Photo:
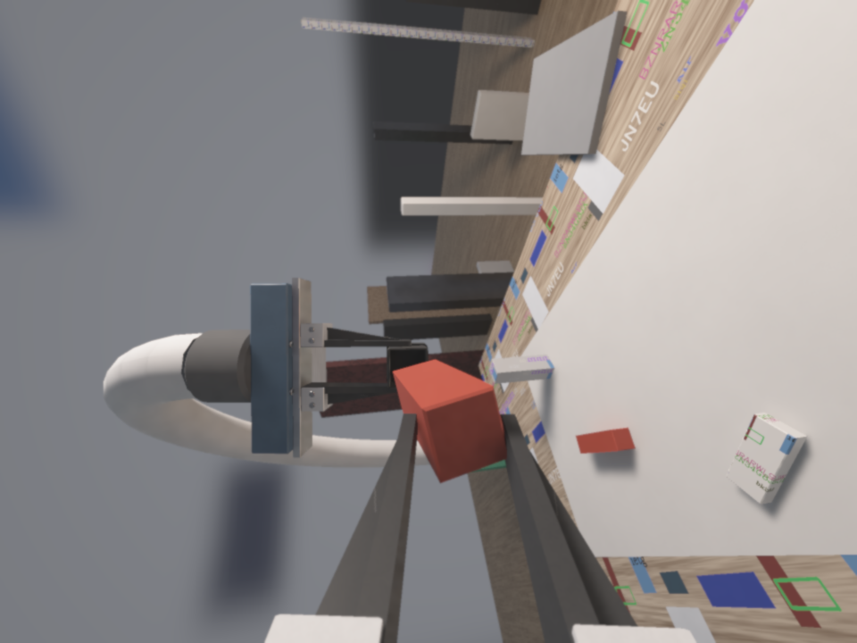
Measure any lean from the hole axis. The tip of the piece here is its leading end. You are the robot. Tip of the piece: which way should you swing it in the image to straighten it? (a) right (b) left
a

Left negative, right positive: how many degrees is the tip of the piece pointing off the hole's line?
-8°

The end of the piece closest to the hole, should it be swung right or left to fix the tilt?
It should be swung right.

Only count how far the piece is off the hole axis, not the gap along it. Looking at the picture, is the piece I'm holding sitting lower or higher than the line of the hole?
lower

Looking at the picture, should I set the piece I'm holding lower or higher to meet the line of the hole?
higher

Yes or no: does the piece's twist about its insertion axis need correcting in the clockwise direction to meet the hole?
Yes

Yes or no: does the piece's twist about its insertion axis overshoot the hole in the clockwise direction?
No

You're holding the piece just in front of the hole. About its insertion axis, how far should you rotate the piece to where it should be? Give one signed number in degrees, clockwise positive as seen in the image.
+14°

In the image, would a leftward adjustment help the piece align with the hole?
Yes

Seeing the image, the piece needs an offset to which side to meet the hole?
The left

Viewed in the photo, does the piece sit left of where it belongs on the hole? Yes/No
No

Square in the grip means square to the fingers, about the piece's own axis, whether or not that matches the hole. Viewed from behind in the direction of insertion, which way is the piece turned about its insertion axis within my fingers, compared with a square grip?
Anticlockwise

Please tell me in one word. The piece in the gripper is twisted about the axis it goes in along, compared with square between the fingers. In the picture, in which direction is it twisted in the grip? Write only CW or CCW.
CCW

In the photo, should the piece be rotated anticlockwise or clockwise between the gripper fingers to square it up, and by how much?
It should be rotated 14° clockwise between the fingers.
